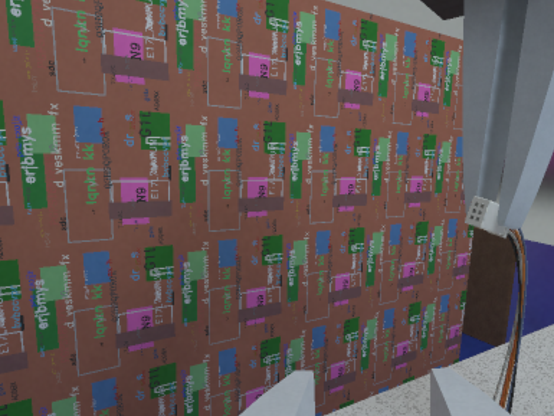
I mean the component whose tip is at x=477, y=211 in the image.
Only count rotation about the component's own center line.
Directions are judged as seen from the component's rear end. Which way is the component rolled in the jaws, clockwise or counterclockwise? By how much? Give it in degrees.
Counterclockwise, 12°
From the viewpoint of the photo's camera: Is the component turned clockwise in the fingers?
Yes
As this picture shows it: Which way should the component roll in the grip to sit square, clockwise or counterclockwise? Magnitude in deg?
Counterclockwise, 12°
